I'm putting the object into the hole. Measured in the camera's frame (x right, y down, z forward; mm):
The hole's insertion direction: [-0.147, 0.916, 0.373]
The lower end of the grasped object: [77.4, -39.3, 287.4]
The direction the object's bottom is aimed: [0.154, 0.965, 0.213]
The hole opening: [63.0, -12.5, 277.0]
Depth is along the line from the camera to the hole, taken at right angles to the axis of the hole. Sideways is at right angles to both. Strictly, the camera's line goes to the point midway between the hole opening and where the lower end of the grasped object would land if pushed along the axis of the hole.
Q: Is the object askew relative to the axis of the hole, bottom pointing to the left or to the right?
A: right
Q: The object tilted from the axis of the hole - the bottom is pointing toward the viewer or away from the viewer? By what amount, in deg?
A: toward, 5°
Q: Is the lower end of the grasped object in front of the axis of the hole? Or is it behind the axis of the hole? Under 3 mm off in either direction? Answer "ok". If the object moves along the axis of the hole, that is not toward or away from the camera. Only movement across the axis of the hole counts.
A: behind
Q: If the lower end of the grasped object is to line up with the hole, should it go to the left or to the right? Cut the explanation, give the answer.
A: left
